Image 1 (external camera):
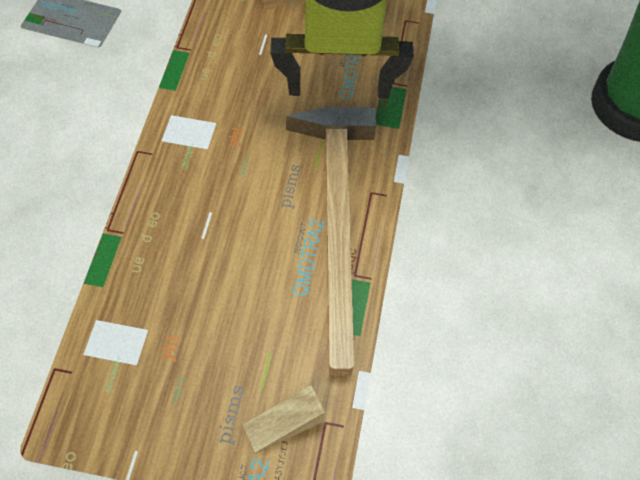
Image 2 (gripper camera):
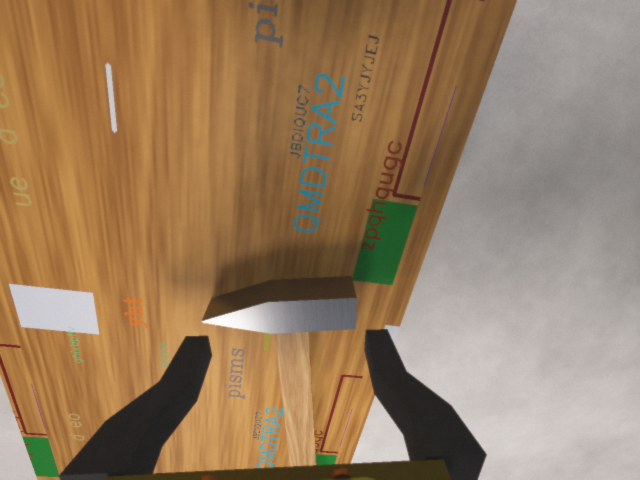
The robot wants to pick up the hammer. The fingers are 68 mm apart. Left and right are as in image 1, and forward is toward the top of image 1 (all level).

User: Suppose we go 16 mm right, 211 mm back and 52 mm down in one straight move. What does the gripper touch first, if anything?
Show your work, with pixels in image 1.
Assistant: Path of the gripper's tip: (339, 91) to (359, 337)
Height above the table: 46 mm to -6 mm
After 193 mm, a finger hits the table at (398, 300).
Answer: The table
